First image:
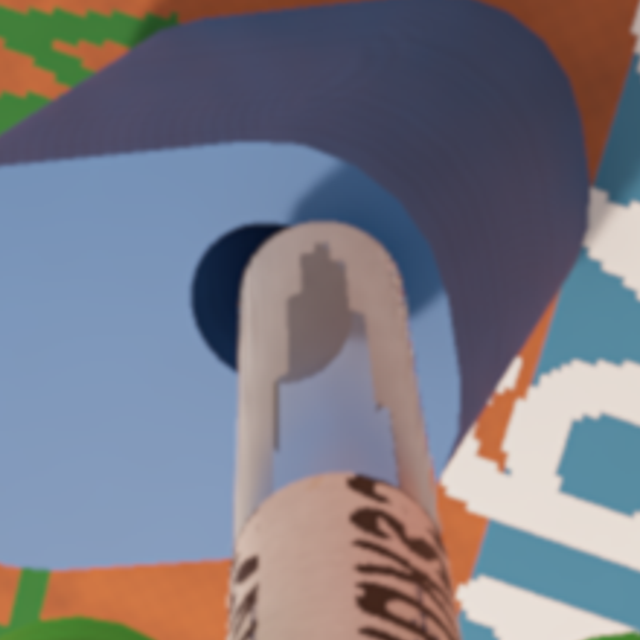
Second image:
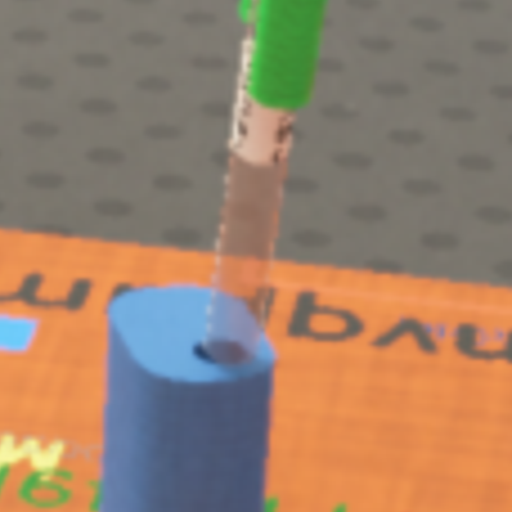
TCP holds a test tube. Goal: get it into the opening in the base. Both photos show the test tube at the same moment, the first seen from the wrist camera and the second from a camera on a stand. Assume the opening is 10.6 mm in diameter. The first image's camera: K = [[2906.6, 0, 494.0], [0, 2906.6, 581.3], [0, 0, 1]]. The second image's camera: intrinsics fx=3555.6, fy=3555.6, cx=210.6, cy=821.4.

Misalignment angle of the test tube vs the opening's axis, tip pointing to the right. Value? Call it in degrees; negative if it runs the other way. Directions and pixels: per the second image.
-3
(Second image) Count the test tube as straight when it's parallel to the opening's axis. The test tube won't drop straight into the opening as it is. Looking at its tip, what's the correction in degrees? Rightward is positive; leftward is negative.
+3°
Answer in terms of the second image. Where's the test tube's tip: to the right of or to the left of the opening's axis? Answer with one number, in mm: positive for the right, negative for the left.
2
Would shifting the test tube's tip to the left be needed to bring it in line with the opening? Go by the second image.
yes
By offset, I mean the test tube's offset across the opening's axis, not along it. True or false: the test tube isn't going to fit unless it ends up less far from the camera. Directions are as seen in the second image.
False
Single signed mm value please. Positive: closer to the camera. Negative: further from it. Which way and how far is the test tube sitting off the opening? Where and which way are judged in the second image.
4
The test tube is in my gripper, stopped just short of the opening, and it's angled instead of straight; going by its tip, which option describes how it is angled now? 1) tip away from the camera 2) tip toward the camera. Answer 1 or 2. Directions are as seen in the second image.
1
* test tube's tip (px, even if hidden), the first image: [322, 297]
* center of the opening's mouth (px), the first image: [271, 304]
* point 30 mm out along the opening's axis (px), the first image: [124, 459]
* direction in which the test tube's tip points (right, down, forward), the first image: [-0.07, -0.36, 0.93]
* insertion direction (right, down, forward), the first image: [0.19, -0.37, 0.91]
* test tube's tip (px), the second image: [231, 349]
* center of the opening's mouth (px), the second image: [220, 351]
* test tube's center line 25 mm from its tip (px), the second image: [245, 247]
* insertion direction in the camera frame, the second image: [-0.06, 0.83, 0.56]
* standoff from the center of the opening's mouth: 2 mm
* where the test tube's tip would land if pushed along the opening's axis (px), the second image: [230, 361]
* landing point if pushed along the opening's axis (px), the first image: [331, 287]
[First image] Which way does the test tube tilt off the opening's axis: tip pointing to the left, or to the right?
left
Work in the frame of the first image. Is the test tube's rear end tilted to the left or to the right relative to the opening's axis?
right
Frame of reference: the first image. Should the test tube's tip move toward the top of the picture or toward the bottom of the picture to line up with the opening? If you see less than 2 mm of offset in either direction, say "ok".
ok
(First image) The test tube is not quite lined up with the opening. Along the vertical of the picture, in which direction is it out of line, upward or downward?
Upward
